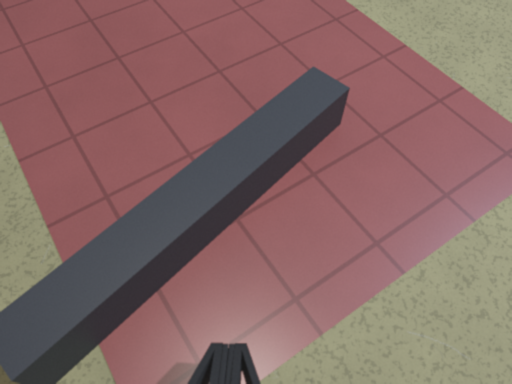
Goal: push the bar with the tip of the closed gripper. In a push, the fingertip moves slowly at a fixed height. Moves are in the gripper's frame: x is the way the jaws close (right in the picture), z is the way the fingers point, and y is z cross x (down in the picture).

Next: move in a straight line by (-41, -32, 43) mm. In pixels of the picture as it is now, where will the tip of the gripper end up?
(136, 216)

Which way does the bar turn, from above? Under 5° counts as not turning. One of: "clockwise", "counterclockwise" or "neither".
clockwise

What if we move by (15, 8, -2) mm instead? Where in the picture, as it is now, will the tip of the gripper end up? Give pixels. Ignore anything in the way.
(273, 376)
